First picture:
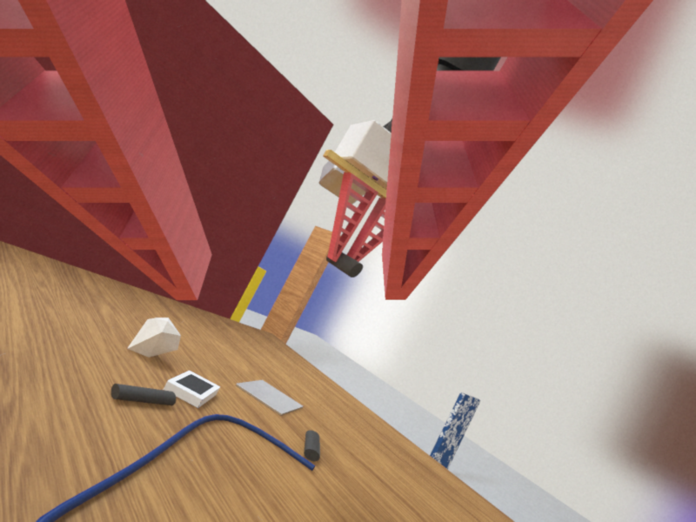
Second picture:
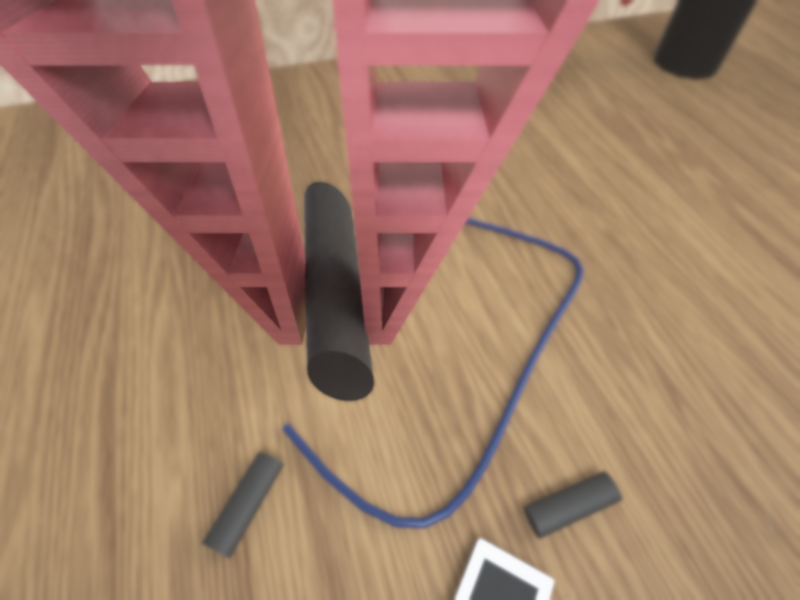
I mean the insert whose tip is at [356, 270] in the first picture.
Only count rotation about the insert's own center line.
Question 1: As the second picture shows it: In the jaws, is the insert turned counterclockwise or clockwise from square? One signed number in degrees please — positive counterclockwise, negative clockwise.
19

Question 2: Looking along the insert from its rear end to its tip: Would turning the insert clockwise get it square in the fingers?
Yes

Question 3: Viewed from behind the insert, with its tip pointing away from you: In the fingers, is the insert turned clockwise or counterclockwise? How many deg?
Counterclockwise, 19°

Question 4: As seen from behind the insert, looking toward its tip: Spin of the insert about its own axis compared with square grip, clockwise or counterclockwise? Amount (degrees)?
Counterclockwise, 19°
